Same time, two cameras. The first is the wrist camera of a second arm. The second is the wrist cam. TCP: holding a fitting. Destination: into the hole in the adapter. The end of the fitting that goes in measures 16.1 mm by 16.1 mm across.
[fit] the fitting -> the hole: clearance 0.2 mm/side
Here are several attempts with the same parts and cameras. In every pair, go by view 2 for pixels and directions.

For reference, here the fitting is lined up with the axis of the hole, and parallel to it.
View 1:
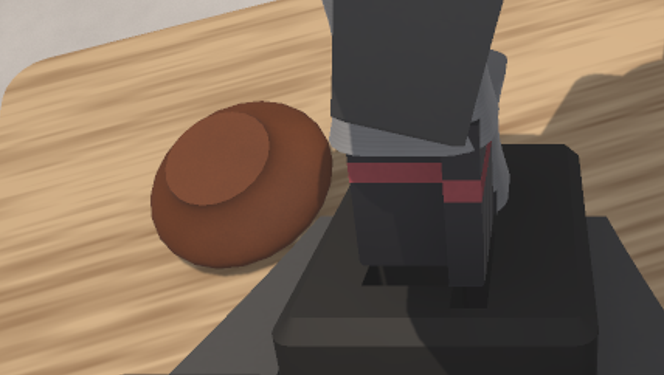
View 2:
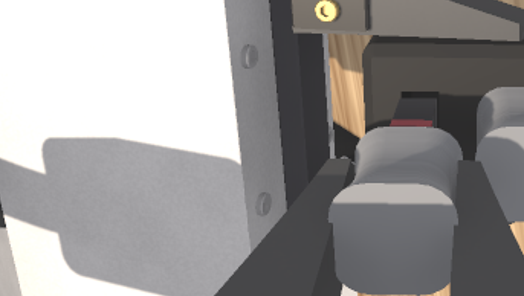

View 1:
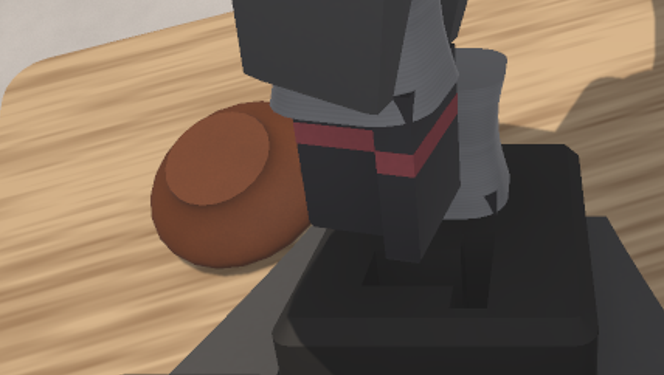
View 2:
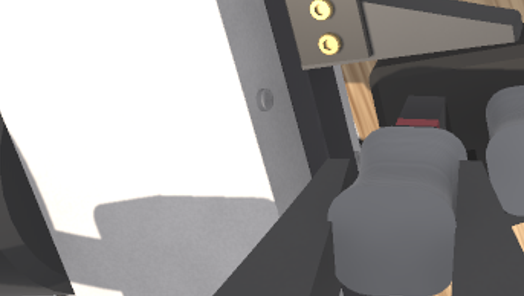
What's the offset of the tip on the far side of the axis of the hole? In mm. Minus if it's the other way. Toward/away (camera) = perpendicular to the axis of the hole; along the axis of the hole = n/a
-5.3
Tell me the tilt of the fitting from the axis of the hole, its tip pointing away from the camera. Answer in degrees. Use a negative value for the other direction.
-2
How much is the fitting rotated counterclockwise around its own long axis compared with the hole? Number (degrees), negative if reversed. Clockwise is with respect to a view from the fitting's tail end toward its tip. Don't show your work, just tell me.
-10
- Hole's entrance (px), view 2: [435, 139]

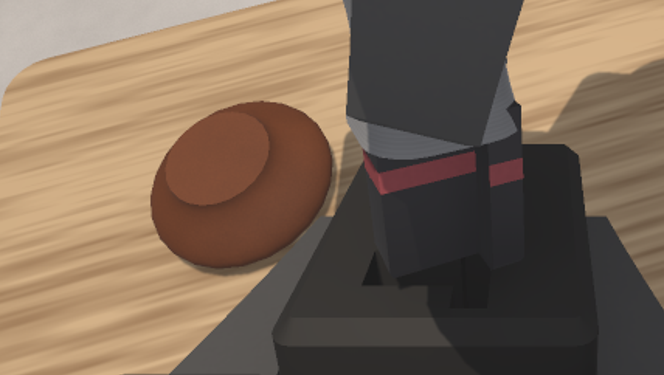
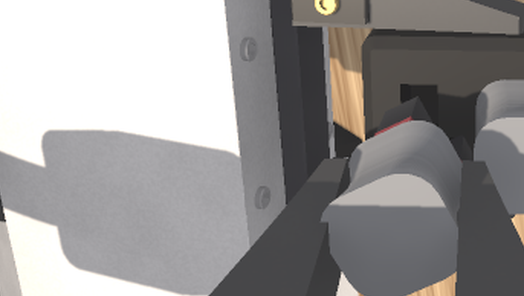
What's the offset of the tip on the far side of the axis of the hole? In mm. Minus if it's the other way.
1.7
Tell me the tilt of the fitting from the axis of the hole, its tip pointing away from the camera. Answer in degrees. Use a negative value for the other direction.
0
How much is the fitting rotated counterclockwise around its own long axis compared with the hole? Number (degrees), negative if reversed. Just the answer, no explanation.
27
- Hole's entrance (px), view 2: [419, 121]

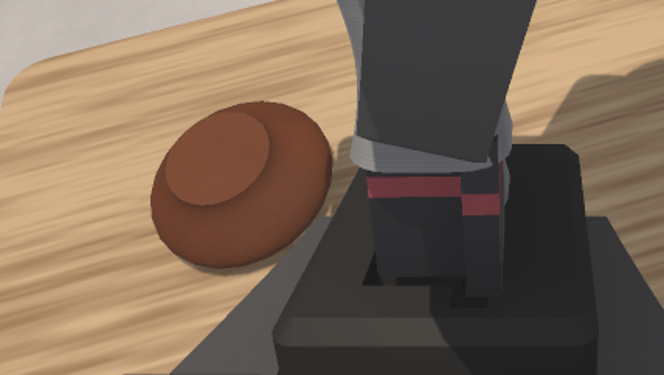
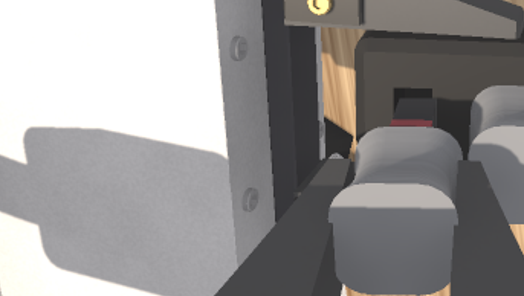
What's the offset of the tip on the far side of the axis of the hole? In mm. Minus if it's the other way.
1.3
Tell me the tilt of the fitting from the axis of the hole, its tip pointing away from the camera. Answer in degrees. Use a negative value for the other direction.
0
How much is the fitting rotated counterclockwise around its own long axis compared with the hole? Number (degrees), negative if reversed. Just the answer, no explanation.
1
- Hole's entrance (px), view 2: [412, 125]

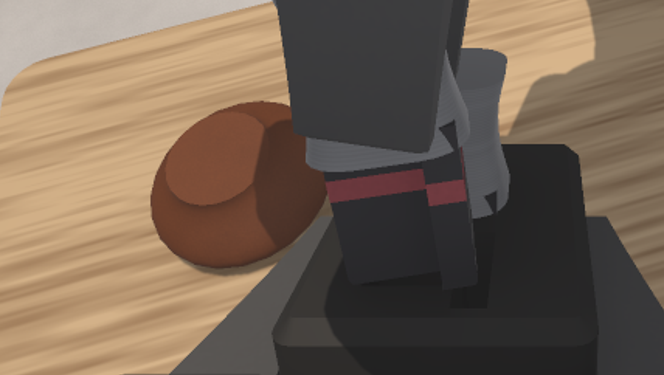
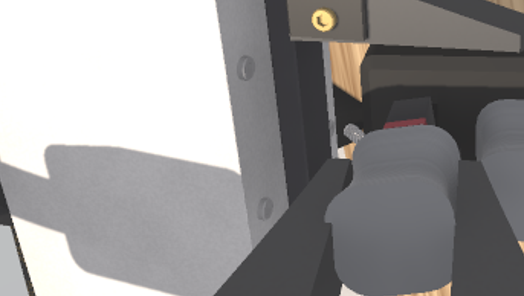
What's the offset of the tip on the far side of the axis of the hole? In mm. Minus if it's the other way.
-1.9
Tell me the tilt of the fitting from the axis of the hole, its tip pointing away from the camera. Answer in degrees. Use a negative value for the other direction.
5
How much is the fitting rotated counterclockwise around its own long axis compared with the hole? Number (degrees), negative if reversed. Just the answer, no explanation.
8
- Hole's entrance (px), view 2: [419, 138]
